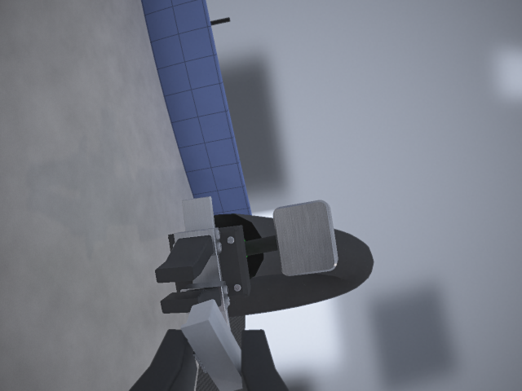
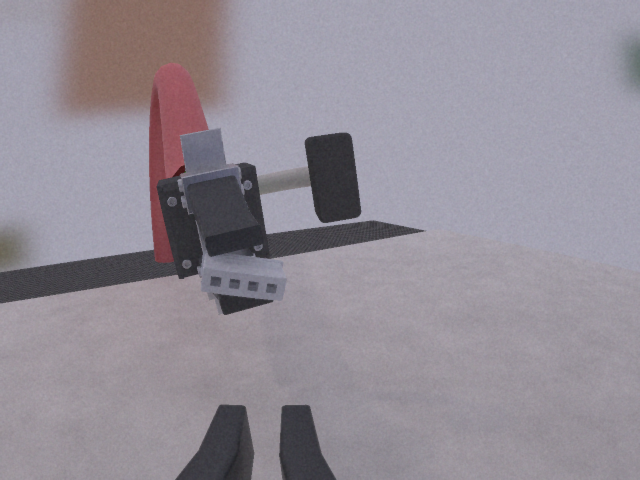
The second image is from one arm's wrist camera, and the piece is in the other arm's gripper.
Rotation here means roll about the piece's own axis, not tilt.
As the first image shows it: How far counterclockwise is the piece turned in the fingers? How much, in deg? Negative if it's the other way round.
20
